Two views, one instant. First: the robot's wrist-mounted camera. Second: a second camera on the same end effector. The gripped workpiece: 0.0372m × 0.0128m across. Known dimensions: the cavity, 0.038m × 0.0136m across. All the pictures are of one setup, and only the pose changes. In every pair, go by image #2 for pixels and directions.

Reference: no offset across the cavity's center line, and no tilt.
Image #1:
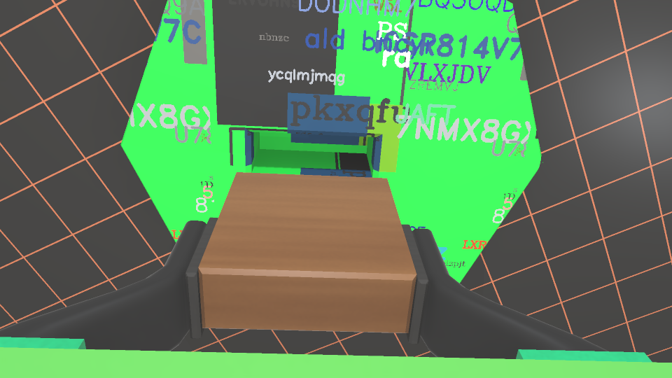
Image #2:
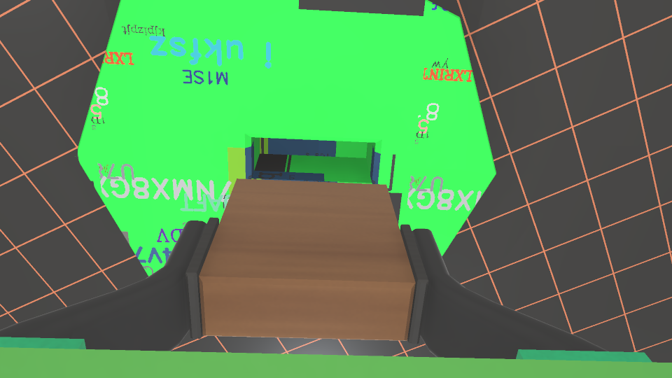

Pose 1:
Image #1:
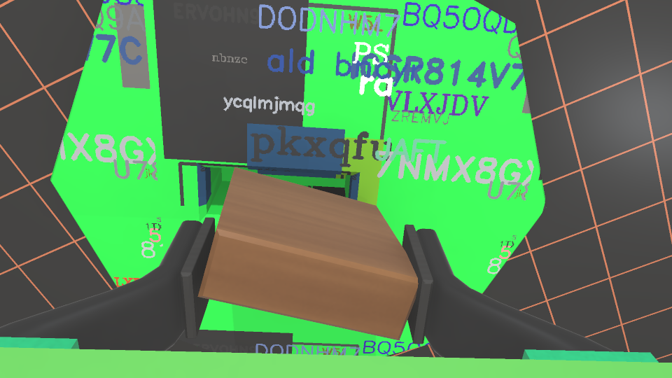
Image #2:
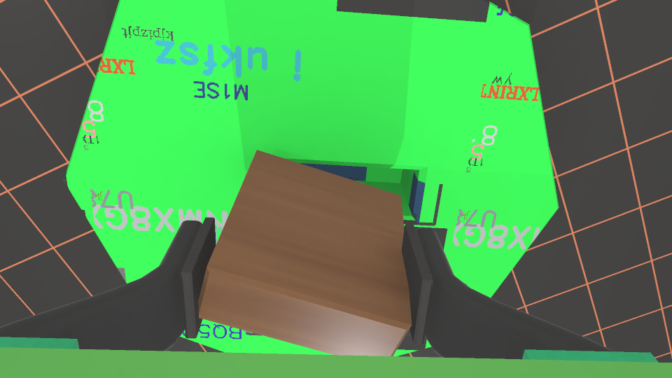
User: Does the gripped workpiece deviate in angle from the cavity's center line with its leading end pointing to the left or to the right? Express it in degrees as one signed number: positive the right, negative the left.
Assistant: 6

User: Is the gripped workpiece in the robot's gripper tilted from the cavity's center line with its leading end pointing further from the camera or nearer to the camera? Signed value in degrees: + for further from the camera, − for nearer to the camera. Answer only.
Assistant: -8

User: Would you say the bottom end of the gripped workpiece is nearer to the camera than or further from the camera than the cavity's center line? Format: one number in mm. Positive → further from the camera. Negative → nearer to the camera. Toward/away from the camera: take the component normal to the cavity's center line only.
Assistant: -2

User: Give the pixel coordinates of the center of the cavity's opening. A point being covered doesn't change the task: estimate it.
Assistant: (345, 192)

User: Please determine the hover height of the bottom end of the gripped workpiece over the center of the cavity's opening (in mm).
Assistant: 3 mm
